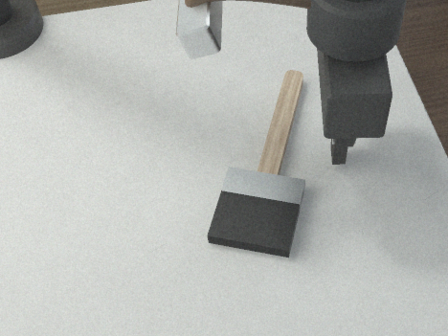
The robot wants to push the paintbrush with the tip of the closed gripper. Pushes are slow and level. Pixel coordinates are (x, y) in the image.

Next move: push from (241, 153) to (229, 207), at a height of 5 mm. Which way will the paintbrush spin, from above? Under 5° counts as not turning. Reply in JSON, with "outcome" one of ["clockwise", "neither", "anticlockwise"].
{"outcome": "anticlockwise"}
